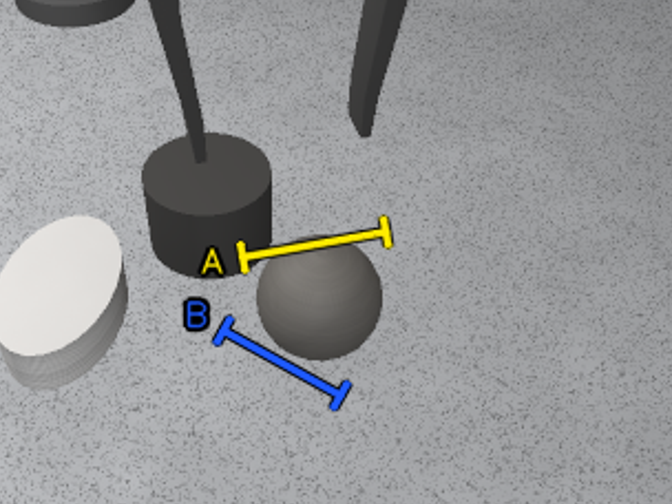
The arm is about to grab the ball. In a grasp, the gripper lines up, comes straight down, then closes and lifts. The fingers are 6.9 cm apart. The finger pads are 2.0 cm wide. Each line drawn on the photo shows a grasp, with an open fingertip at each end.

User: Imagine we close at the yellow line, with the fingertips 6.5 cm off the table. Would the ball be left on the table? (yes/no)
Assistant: yes
